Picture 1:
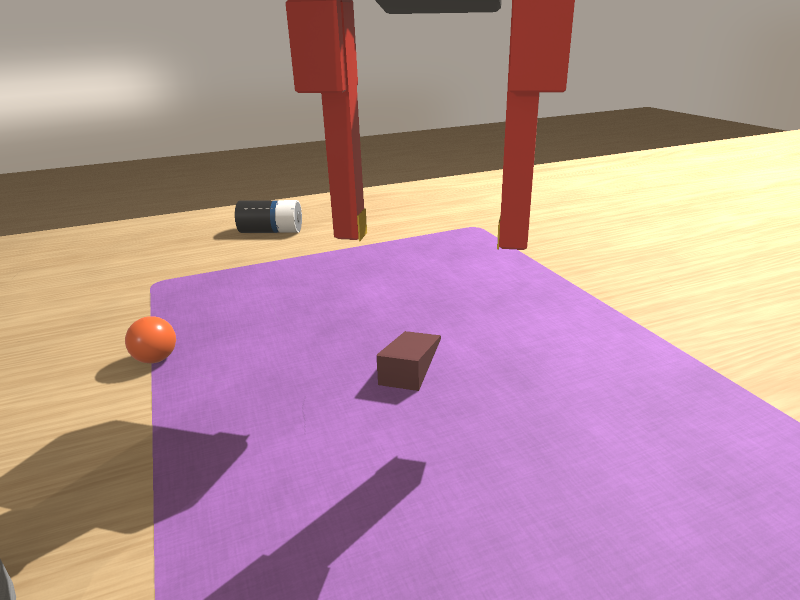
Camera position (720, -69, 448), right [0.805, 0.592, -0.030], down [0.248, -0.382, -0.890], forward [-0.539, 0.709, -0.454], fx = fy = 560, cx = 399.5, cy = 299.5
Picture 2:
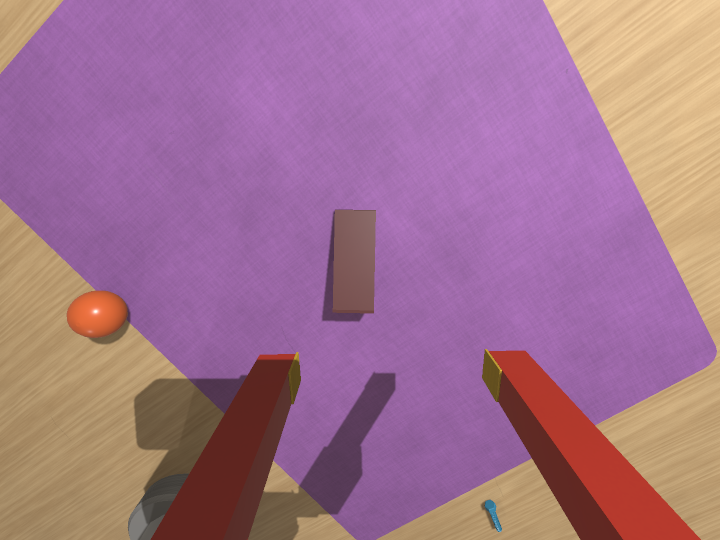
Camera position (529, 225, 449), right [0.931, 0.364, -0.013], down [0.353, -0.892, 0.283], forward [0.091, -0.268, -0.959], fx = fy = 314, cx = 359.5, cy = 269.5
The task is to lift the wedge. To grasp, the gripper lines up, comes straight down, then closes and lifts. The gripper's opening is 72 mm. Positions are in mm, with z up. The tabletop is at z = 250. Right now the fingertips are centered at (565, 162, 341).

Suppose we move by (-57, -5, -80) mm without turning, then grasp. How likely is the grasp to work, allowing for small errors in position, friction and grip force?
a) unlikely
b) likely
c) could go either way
a

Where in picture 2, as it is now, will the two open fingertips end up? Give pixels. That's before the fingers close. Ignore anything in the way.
(235, 270) and (350, 267)

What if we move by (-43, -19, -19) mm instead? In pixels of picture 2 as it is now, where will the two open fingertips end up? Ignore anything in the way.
(206, 346) and (363, 344)

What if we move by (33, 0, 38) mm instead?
(383, 480) and (637, 478)
